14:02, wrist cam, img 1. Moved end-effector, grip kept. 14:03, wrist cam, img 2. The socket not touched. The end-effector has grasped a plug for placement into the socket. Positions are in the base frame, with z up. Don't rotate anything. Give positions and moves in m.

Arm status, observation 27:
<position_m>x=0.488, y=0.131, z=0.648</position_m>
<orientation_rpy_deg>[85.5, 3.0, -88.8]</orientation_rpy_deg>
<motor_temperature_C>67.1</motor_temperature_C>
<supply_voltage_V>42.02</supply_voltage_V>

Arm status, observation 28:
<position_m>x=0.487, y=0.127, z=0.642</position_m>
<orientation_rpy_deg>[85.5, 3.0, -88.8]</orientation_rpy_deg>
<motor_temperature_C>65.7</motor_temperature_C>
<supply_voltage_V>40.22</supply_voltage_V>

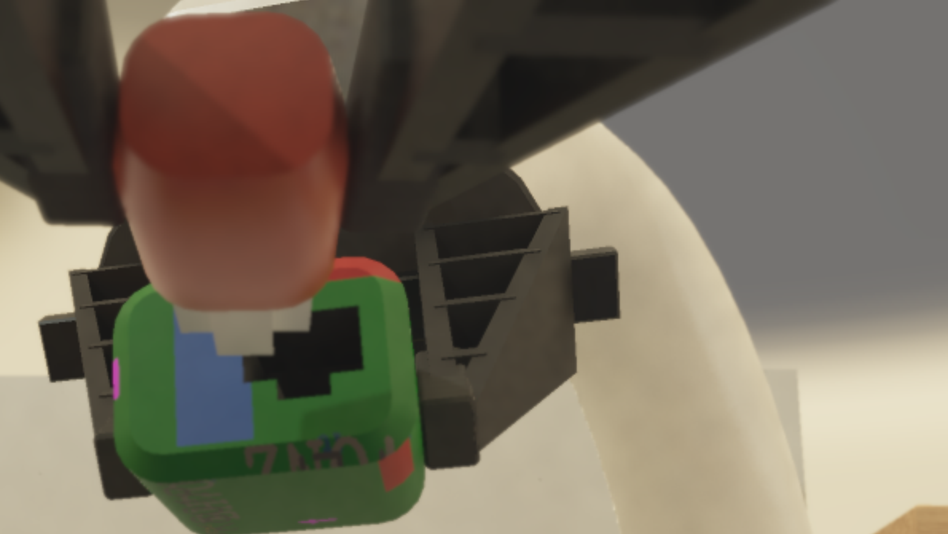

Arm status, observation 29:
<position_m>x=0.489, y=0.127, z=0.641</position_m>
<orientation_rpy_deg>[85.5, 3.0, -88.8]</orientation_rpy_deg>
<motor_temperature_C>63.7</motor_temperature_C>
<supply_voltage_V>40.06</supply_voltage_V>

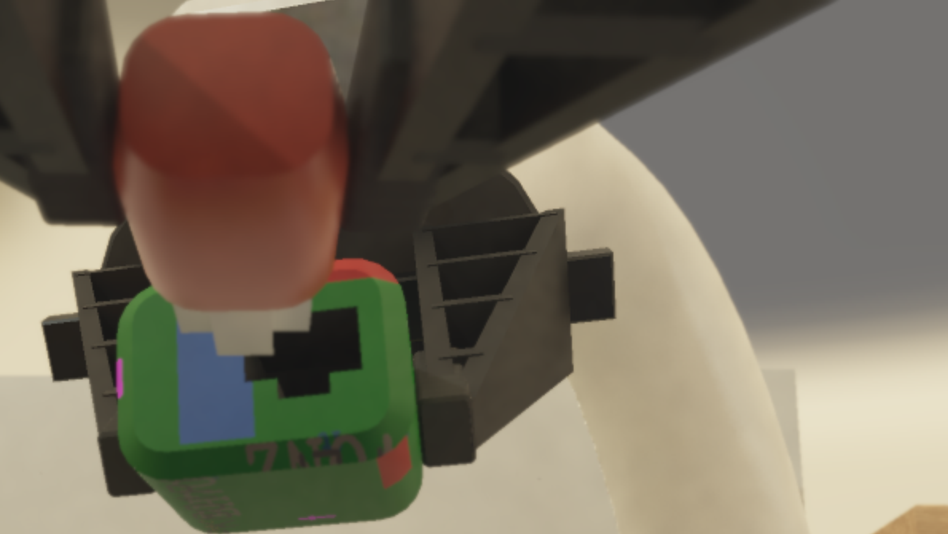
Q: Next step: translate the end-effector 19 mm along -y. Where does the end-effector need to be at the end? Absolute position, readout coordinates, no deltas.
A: x=0.489, y=0.108, z=0.641
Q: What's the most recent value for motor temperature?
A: 63.7 C
